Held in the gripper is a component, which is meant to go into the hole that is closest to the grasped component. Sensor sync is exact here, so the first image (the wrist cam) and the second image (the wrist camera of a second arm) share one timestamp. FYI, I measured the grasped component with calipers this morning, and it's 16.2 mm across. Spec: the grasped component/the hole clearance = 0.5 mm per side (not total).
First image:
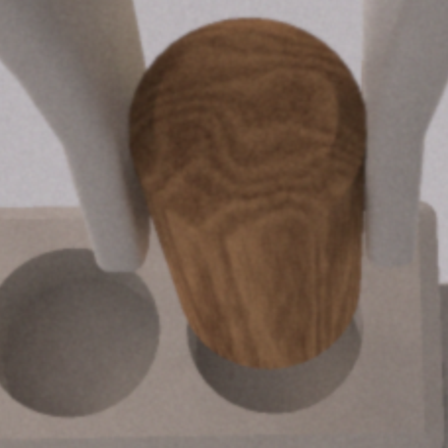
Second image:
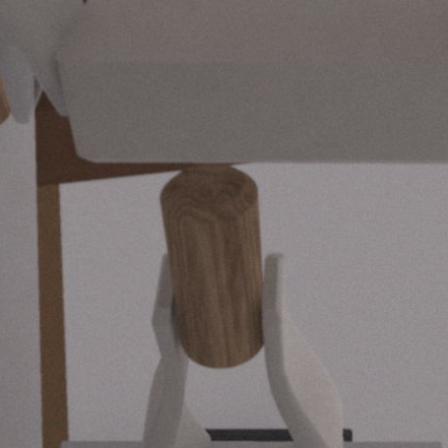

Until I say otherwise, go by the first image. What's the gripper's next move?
It's lined up and straight, so push it straight in.
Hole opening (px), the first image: (275, 328)
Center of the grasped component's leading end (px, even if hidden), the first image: (270, 287)
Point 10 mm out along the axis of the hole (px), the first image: (270, 297)
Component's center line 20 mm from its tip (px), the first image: (259, 210)
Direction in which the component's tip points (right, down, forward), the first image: [0.00, 0.23, 0.97]
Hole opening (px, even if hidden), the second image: (201, 123)
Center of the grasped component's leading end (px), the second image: (208, 184)
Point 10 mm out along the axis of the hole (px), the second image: (207, 175)
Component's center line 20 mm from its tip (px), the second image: (217, 273)
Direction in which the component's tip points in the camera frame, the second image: [0.01, -0.79, -0.61]
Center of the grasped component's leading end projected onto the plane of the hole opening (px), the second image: (201, 121)
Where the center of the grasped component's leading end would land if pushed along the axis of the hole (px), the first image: (275, 324)
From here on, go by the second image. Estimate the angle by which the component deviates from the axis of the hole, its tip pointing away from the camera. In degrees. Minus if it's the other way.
0
